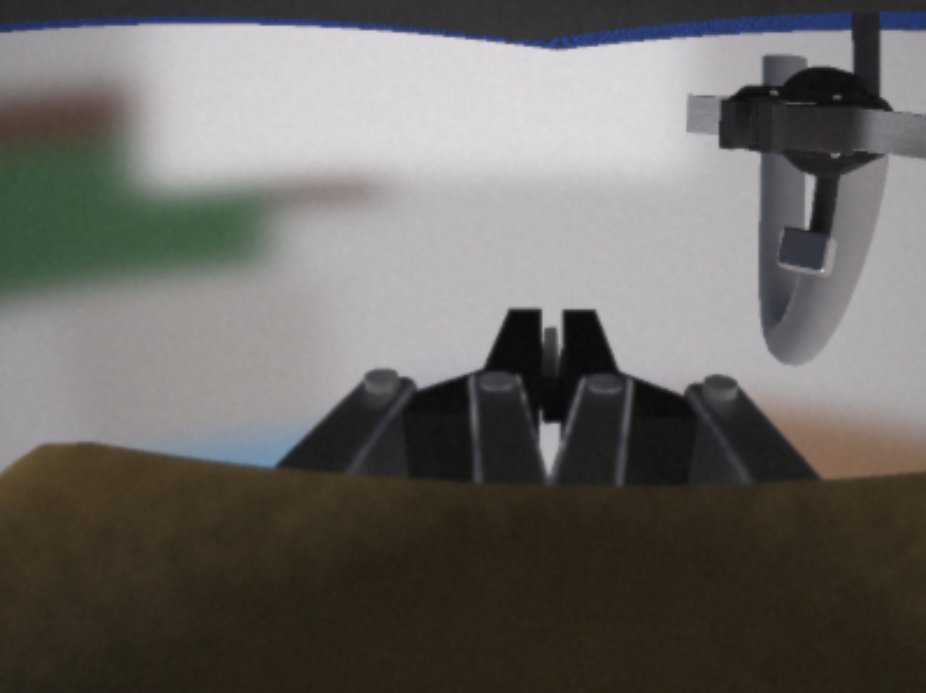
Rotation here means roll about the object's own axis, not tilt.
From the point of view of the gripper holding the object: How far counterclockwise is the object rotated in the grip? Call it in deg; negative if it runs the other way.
7
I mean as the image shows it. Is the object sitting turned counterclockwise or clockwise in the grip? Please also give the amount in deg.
7 degrees counterclockwise
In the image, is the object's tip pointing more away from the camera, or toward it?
Away
